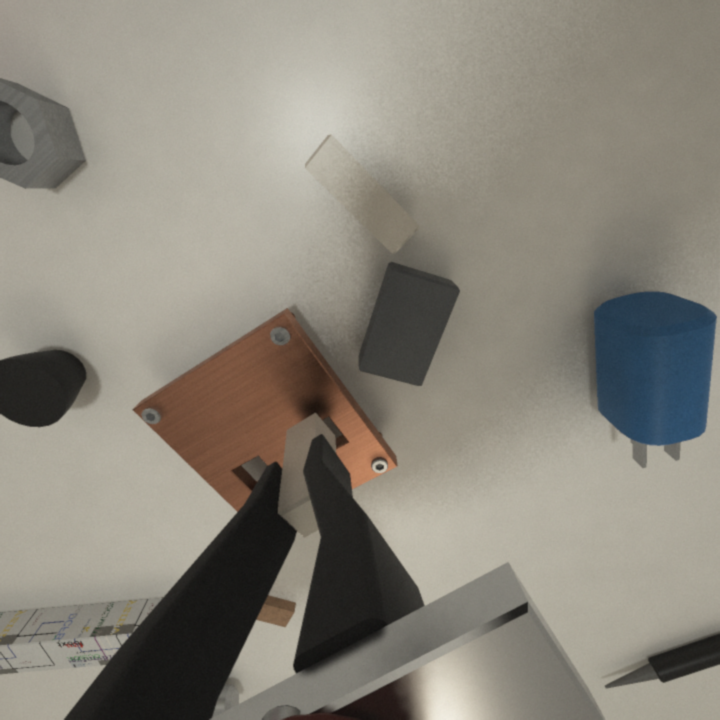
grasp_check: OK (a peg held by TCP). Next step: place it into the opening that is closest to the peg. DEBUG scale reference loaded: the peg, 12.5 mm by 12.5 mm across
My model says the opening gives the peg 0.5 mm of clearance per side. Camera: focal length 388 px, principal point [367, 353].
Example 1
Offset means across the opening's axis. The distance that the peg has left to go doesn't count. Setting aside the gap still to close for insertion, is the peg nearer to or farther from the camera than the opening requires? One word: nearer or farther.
nearer

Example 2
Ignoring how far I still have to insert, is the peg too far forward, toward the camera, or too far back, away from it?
It's too far forward.

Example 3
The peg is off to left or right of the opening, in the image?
Left

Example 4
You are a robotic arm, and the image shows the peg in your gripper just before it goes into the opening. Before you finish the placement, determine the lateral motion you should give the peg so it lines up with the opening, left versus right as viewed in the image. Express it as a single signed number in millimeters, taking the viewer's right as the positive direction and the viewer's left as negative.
+5 mm

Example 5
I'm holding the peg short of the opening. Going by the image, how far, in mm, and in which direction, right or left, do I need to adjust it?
5 mm, right

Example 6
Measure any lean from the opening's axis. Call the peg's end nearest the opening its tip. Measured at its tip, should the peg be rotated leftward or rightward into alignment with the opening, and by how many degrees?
Rightward, 5°

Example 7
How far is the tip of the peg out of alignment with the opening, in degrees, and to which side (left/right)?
5 degrees, left
